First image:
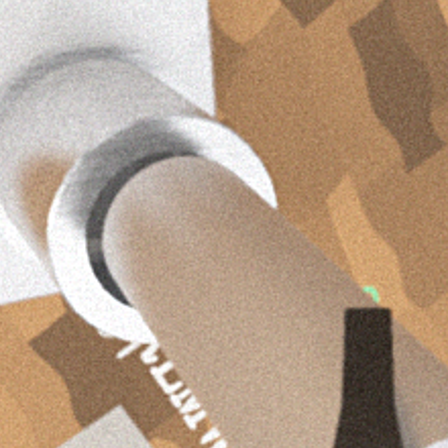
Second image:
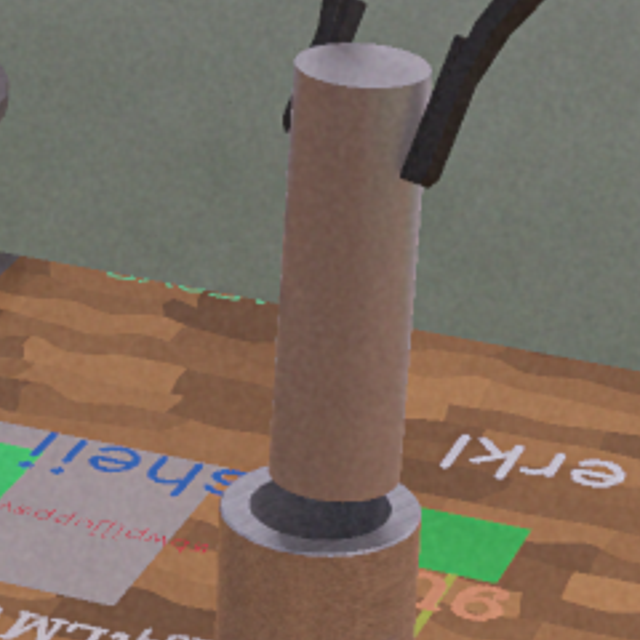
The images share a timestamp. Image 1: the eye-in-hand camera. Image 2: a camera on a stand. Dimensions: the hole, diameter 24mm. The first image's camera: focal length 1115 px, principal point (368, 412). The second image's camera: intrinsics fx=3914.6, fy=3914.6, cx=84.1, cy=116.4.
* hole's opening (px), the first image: (169, 235)
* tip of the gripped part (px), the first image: (184, 235)
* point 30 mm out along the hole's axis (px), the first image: (255, 320)
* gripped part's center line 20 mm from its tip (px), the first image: (236, 296)
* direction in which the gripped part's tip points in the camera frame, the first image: [-0.44, -0.48, 0.76]
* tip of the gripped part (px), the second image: (334, 473)
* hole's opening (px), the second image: (320, 506)
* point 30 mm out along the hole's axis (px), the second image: (327, 344)
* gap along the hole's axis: 7.0 mm
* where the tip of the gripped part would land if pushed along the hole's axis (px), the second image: (332, 510)
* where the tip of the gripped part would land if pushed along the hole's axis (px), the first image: (166, 218)
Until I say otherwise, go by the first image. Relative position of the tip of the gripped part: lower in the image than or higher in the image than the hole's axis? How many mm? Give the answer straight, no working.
2.5 mm higher
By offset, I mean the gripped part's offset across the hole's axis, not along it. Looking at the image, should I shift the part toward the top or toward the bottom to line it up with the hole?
Shift it toward the bottom of the image.
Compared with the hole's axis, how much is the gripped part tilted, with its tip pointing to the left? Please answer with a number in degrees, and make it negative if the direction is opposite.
-2.6
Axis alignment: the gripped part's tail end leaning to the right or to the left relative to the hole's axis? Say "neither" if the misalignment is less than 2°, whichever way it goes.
left
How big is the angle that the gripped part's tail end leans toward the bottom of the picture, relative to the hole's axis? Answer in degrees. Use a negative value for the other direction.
0.7
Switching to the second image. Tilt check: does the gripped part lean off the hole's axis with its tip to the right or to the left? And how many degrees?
1.2° left
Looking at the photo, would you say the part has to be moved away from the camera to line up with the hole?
Yes
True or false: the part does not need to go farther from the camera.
False
